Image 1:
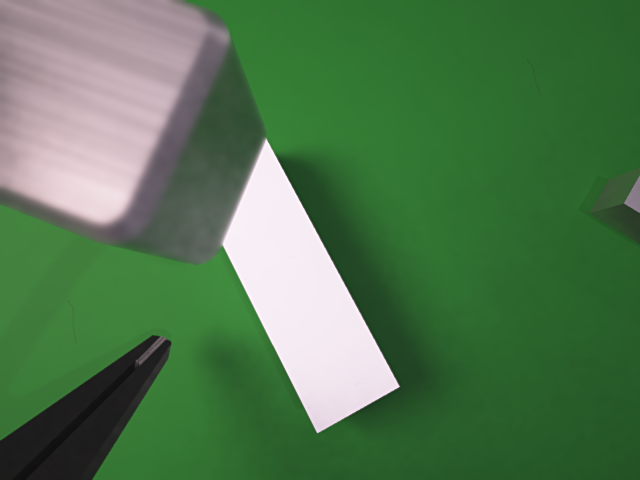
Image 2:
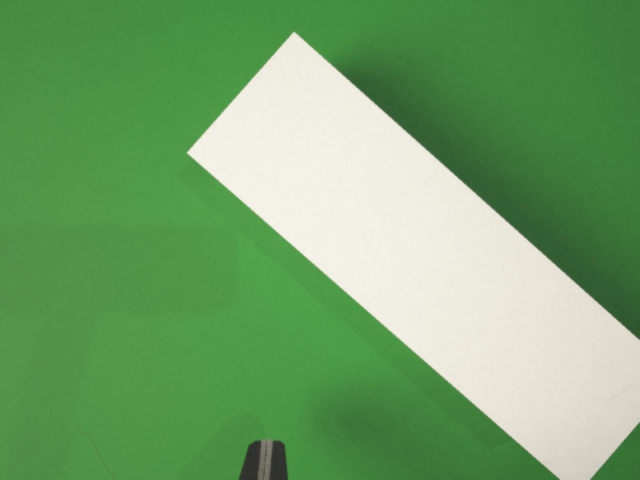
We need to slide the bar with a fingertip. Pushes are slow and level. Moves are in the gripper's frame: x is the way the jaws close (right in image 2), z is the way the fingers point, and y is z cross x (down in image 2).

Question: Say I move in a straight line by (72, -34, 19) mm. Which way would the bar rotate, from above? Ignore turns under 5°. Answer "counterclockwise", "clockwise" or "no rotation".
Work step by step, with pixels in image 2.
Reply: The push goes from (268, 449) to (544, 300).
In image 2, it goes mostly right.
The center of mass is at (421, 262). Projected to the push's height, it's at (426, 263).
The push's line passes below the center of mass.
Pushing right, below the center of mass, turns it counterclockwise.
Answer: counterclockwise
